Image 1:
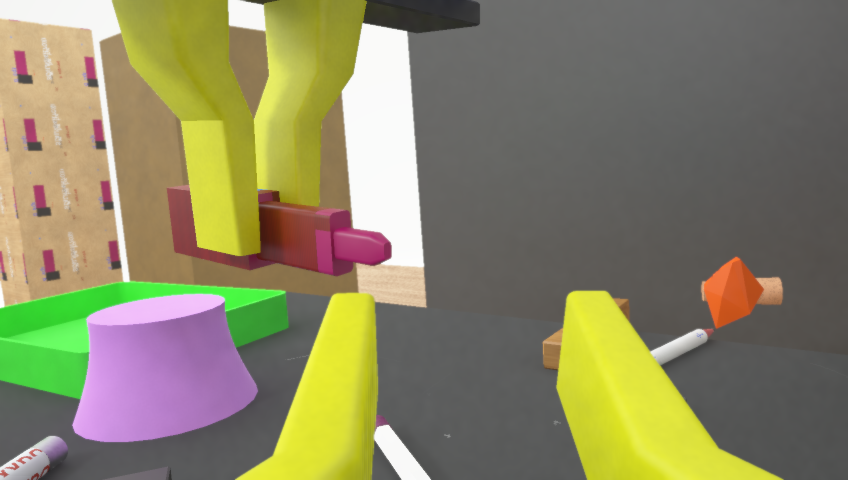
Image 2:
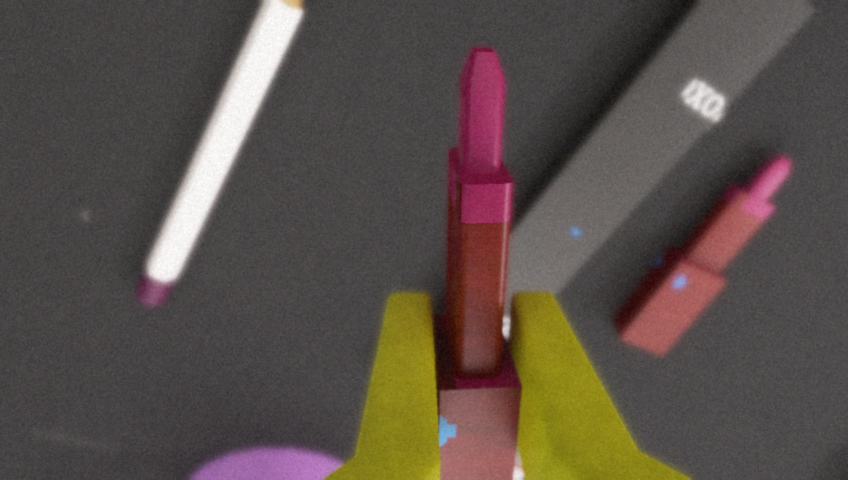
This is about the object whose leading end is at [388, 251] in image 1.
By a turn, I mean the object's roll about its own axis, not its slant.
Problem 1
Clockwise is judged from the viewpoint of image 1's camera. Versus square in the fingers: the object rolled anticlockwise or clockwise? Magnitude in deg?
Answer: 3 degrees anticlockwise
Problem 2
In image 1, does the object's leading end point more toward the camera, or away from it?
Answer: Toward
